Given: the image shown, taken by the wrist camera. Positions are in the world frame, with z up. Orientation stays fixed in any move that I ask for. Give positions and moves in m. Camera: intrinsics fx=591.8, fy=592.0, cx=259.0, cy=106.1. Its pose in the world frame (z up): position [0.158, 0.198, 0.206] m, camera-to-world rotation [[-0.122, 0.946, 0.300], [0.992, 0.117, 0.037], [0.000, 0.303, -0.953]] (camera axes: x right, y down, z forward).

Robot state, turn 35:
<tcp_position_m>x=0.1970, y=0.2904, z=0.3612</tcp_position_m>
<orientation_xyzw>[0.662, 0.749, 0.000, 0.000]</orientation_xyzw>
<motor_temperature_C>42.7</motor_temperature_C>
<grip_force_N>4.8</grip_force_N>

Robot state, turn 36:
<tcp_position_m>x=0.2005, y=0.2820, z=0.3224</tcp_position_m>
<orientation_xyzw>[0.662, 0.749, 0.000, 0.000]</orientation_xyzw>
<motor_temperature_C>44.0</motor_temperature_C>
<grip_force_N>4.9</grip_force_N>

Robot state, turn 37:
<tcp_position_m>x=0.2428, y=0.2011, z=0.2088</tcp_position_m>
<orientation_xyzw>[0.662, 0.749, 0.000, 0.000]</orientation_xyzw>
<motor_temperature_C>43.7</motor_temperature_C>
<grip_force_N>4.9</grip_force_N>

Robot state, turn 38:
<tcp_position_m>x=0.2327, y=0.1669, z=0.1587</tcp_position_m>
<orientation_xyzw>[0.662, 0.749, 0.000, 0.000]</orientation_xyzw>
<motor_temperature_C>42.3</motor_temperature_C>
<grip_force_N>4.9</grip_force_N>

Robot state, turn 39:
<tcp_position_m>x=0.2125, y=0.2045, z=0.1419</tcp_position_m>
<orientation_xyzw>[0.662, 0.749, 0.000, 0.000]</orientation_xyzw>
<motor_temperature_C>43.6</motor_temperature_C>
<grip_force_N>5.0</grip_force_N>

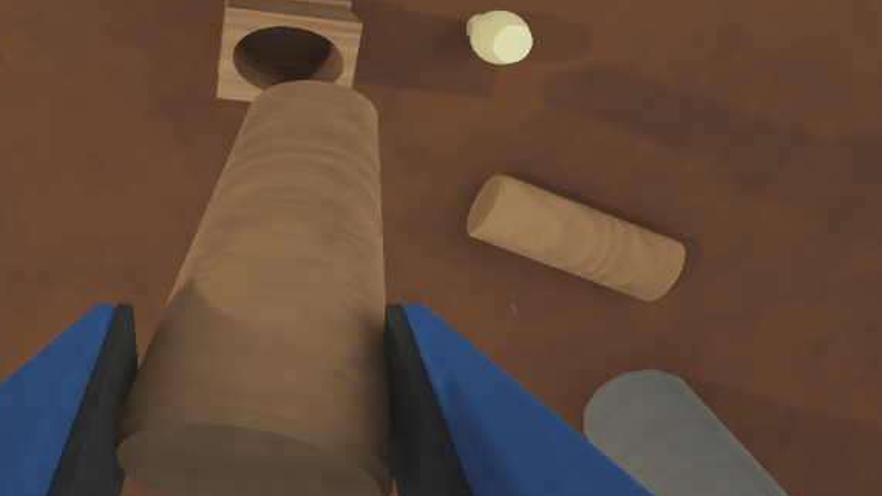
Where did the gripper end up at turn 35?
x=0.1970, y=0.2904, z=0.3612
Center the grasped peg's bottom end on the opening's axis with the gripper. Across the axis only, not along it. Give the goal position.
x=0.2102, y=0.2001, z=0.1419
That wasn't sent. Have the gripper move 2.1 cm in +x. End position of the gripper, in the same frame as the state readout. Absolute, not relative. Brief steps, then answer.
Now at x=0.2125, y=0.2045, z=0.1419
Move by x=0.0210, y=0.0000, z=0.0000
x: 0.2125 + 0.0210 = 0.2335
y: 0.2045 + 0.0000 = 0.2045
z: 0.1419 + 0.0000 = 0.1419
Answer: x=0.2335, y=0.2045, z=0.1419
